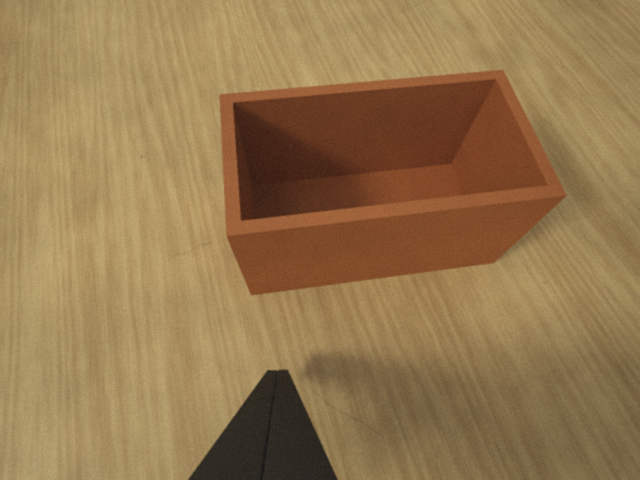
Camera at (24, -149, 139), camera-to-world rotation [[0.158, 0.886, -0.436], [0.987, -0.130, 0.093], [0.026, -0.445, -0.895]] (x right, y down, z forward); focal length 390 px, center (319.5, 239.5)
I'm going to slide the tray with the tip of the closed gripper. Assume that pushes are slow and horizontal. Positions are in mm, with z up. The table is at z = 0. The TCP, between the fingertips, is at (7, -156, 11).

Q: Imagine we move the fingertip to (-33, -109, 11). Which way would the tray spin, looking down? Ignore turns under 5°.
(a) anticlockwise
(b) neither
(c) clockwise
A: a

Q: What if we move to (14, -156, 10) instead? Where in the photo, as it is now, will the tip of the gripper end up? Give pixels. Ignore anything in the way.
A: (281, 404)

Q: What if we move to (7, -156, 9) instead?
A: (278, 379)
